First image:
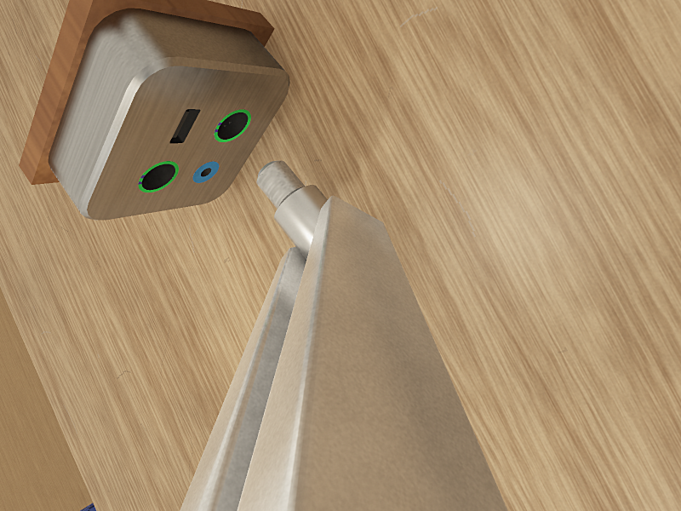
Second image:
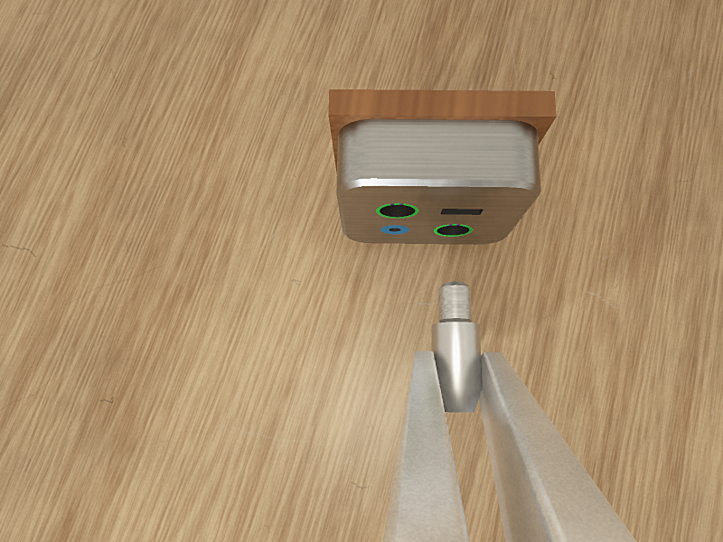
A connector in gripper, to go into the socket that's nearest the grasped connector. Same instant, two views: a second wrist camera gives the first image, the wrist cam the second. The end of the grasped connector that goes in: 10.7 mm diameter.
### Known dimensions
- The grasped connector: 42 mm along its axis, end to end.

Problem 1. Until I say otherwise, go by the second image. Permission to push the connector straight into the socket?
Yes. It's lined up and straight, so push it straight in.
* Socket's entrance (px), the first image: [232, 126]
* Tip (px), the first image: [268, 169]
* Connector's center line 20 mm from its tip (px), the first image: [308, 218]
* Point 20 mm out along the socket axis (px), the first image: [270, 172]
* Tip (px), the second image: [454, 284]
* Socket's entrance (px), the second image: [453, 230]
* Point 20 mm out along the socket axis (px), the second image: [454, 287]
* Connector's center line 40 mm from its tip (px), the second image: [457, 406]
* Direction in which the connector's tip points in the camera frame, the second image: [0.01, -0.97, 0.24]
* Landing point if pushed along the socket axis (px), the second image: [453, 230]
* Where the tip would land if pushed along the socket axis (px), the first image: [232, 126]
